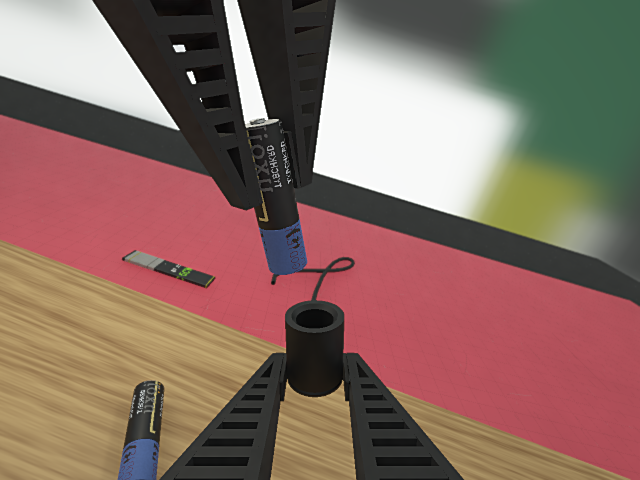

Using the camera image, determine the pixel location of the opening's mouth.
(314, 315)
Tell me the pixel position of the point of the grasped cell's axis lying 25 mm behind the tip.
(274, 200)
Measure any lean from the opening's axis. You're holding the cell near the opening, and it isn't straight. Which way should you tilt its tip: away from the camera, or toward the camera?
toward
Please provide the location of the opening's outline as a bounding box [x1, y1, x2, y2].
[295, 305, 333, 325]
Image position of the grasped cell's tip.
(288, 265)
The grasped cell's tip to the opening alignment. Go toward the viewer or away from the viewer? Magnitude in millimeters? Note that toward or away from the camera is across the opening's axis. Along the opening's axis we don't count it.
0.8 mm away
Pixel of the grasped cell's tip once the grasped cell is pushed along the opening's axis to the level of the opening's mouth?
(290, 317)
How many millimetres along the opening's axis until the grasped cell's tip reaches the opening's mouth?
21.8 mm
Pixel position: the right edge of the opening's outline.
(333, 314)
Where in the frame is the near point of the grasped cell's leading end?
(288, 275)
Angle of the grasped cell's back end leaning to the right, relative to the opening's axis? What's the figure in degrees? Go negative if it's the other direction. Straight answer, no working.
-9
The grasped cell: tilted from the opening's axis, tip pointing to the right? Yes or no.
yes
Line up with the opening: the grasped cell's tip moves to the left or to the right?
right
